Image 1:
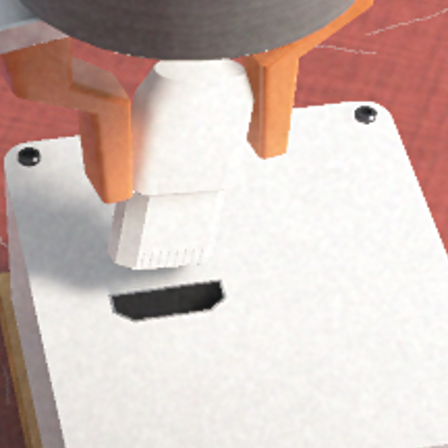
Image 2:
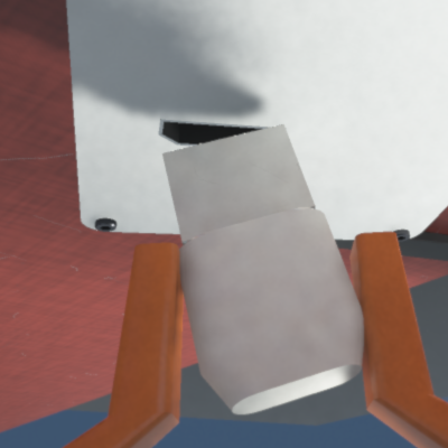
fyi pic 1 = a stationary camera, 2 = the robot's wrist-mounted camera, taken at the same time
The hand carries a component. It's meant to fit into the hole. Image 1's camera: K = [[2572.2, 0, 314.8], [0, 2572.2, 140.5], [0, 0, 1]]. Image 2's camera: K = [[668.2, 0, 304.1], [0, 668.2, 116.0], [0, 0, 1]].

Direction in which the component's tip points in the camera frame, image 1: [-0.19, 0.87, 0.46]
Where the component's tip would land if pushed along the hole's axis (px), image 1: (162, 281)
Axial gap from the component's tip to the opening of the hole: 6.4 mm
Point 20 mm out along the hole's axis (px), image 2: (221, 236)
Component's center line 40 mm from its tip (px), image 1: (197, 81)
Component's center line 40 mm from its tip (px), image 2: (292, 371)
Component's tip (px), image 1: (162, 257)
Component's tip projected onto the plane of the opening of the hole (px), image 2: (225, 118)
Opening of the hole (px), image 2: (221, 135)

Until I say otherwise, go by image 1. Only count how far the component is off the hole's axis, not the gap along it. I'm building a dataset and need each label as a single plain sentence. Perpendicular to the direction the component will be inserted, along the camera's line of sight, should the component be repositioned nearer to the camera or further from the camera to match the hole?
It should be repositioned nearer to the camera.

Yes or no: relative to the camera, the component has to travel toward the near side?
Yes

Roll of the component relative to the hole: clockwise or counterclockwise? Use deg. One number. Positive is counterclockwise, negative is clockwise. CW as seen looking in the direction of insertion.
12
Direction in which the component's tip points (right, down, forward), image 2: [-0.30, -0.74, 0.60]
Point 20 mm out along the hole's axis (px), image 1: (169, 227)

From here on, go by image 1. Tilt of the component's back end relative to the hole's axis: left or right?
Right

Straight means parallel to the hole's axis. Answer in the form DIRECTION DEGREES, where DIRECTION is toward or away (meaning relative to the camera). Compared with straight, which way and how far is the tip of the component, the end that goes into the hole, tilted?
toward 12

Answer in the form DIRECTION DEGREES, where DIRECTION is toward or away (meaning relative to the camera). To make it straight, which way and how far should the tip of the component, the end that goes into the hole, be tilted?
away 12
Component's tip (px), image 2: (225, 149)
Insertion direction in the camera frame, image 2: [-0.07, -0.84, 0.53]
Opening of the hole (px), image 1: (169, 301)
